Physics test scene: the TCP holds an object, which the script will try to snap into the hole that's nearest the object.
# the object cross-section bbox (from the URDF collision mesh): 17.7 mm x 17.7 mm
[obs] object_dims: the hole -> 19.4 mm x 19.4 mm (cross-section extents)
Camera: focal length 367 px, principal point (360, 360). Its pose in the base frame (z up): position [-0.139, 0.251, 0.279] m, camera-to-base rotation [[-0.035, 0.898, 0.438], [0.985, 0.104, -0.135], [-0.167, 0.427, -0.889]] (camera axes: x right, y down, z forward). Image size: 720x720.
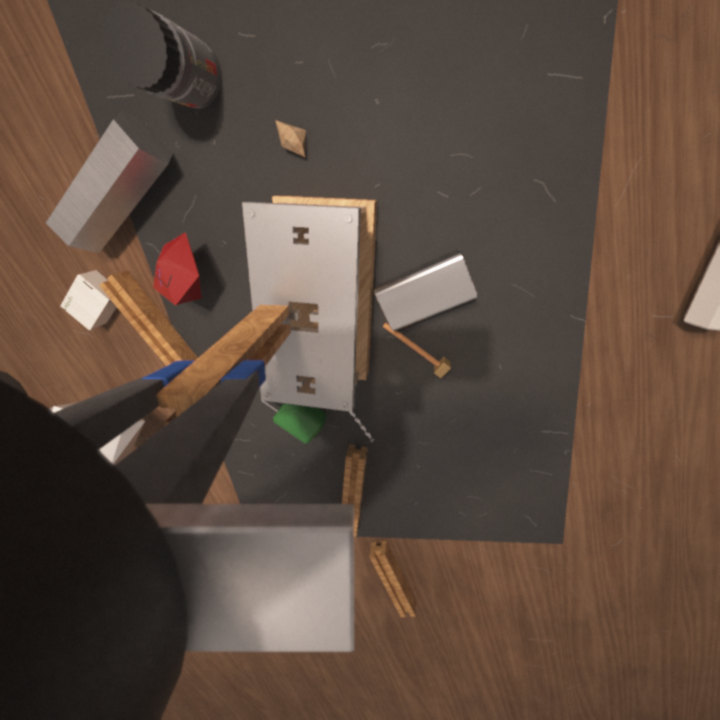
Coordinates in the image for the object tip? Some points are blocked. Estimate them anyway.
(275, 318)
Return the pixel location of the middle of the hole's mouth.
(303, 317)
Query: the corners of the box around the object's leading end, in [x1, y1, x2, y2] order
[260, 304, 290, 332]
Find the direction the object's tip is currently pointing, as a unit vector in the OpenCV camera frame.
[0.12, -0.44, 0.89]
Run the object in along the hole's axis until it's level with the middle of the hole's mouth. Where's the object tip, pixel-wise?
(280, 314)
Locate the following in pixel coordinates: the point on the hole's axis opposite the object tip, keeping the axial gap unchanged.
(299, 321)
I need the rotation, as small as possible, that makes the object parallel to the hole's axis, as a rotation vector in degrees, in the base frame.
[3, -1, 0]
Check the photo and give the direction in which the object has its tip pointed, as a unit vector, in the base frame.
[-0.01, -0.05, -1.00]
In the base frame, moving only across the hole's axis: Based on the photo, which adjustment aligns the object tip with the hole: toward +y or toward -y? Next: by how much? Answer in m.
+y, 0.015 m
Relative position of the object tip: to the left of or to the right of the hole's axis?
Left
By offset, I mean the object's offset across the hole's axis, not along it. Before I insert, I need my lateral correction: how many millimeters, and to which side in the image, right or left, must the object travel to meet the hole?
15 mm, right
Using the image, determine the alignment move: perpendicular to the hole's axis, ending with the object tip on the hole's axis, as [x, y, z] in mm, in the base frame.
[0.6, 15.2, 0.0]
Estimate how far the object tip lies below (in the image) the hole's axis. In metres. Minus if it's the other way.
-0.001
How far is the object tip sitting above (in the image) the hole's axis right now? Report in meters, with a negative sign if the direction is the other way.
0.001
